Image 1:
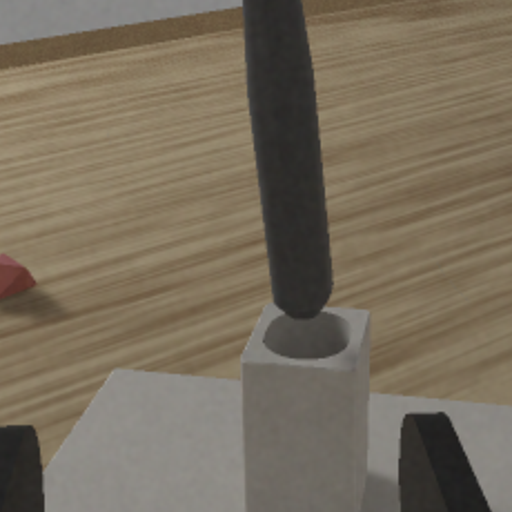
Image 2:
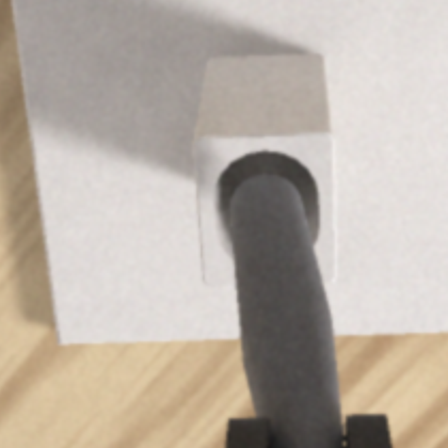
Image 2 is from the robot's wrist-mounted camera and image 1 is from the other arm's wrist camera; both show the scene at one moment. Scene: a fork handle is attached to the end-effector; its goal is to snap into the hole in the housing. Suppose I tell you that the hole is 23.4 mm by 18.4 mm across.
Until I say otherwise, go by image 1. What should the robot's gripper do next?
Swing the fork handle's tail end 5 degrees right and 5 degrees to the far side, pivoting on its leading end. Move the fork handle 0.003 m to the far side. Then guide it straight in.
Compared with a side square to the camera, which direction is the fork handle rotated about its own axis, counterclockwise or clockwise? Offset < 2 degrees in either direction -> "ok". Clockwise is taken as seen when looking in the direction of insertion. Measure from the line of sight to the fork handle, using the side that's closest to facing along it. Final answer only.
clockwise
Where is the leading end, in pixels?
[305, 307]
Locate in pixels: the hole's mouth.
[307, 333]
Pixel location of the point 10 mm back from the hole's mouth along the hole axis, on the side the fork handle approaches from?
[307, 291]
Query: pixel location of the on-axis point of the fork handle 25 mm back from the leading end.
[293, 200]
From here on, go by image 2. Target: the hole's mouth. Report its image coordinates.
[266, 212]
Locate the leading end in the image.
[265, 215]
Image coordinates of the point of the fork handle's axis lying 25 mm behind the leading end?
[275, 270]
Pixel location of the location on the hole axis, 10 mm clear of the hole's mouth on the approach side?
[266, 238]
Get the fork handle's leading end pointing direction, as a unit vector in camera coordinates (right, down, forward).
[-0.07, -0.33, 0.94]
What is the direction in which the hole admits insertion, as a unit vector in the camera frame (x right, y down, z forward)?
[0.00, -0.43, 0.90]
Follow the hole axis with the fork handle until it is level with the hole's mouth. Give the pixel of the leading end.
[266, 195]
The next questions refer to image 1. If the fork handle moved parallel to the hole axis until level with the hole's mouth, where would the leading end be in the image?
[305, 341]
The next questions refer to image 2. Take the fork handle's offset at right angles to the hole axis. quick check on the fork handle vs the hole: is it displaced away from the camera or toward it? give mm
toward the camera, 3 mm
